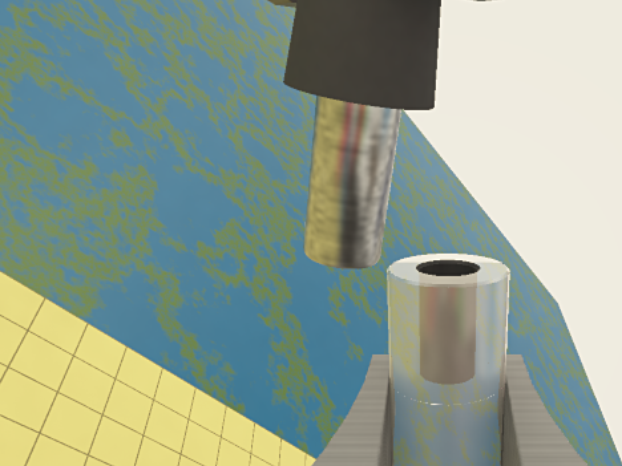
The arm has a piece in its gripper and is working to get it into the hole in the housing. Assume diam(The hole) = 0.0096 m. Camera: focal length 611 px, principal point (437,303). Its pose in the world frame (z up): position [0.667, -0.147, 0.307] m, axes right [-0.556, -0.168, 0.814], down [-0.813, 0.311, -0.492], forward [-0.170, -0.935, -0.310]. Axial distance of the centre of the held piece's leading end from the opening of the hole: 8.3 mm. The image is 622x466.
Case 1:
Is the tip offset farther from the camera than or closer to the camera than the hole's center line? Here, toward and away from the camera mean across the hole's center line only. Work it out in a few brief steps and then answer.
Tip at (341,254), hole at (448,267)
Gap along the axis ≈ 8.3 mm
Pushed straight in, it lands at (345,318)
Its miss has a component of 48.5 px closer to the camera
Scale that way ≈ 2.02 px/mm
Offset = 48.5 / 2.02 = 24.0 mm
=> closer
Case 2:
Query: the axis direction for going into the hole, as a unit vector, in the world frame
[-0.83, 0.00, -0.56]
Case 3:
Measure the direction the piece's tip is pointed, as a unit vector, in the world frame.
[-0.70, -0.08, -0.71]
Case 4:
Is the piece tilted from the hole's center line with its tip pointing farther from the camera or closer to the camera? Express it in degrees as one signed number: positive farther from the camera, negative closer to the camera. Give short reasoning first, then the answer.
If it were straight, the piece would be seen about 76° from end-on
It's seen about 69° from end-on
Its tail end leans 76 - 69 = 7° closer to the camera, so its tip points farther from the camera
=> 7
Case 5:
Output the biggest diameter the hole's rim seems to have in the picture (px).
58
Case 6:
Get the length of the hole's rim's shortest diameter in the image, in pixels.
15
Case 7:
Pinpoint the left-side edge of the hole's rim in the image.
(419,268)
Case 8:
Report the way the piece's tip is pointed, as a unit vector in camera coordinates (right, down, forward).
[-0.17, 0.90, 0.41]
